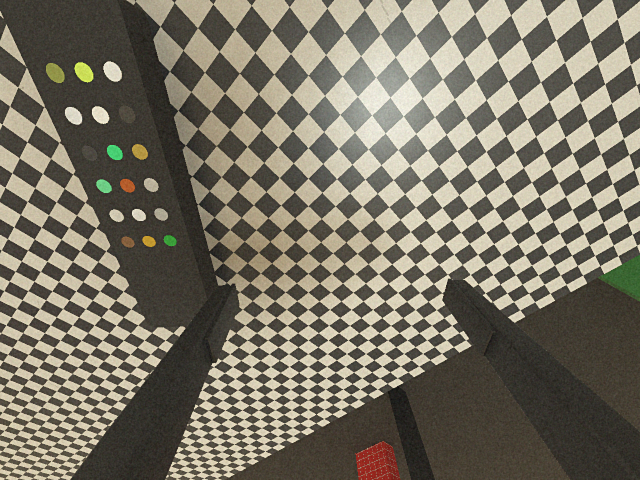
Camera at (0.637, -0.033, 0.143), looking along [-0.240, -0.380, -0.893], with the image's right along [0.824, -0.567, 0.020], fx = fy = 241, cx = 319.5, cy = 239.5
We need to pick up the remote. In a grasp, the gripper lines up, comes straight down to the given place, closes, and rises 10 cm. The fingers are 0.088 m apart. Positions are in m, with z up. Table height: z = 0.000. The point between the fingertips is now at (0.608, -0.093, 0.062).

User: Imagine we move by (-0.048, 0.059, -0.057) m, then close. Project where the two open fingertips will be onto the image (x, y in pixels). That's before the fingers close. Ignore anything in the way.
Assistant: (133, 203) and (283, 201)

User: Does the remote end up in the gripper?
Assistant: No

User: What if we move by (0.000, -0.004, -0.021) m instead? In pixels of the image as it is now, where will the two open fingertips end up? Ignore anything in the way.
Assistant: (255, 272) and (427, 268)

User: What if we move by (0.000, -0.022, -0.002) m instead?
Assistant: (271, 321) and (459, 317)
